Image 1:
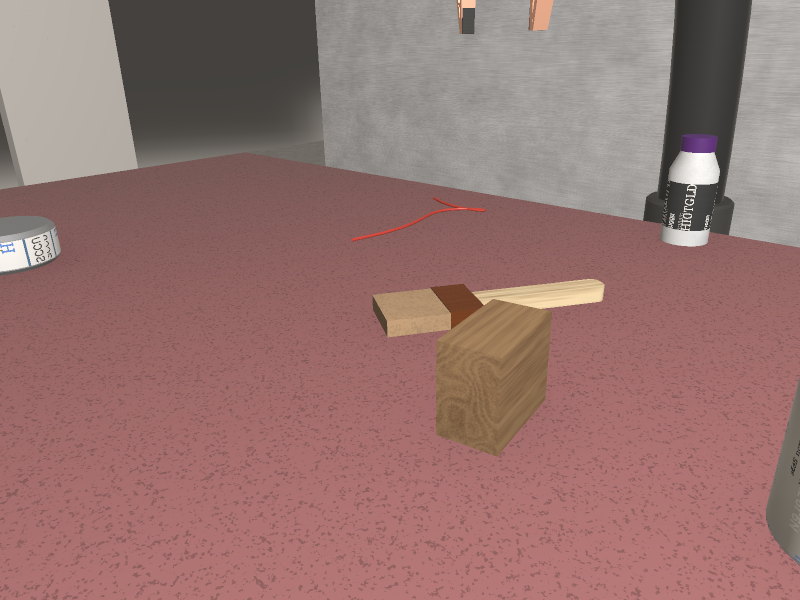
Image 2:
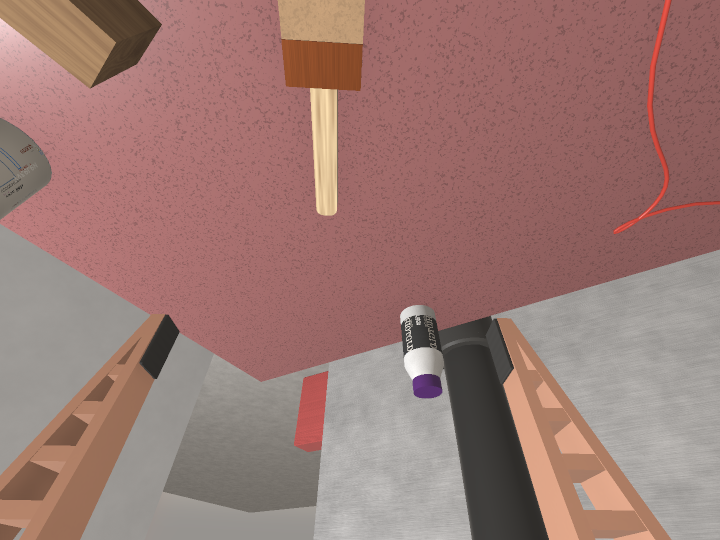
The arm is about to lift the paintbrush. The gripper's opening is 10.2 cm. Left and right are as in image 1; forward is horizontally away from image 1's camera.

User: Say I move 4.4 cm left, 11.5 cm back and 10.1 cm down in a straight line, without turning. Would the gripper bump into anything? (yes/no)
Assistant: no
